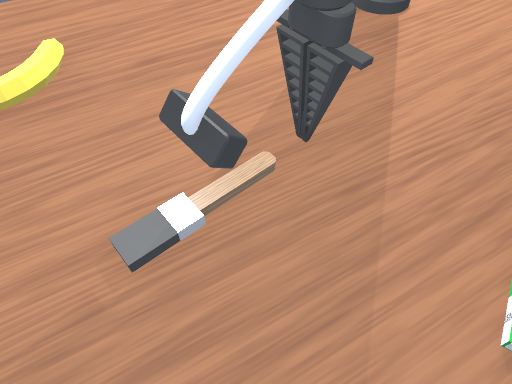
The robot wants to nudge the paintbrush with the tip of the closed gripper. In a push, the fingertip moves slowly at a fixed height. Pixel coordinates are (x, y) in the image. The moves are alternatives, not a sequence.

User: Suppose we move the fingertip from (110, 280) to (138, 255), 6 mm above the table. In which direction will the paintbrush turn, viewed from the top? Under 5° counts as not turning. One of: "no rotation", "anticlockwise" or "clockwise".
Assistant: no rotation

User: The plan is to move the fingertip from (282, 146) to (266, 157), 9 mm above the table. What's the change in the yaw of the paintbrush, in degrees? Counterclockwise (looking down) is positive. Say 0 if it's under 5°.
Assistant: 0

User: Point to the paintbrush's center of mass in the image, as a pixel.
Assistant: (194, 207)

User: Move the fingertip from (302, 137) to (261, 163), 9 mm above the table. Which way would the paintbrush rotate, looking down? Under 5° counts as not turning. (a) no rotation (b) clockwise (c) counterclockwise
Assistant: a

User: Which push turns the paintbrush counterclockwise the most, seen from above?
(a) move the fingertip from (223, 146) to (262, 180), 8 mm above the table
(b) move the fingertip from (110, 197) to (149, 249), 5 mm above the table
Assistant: (b)
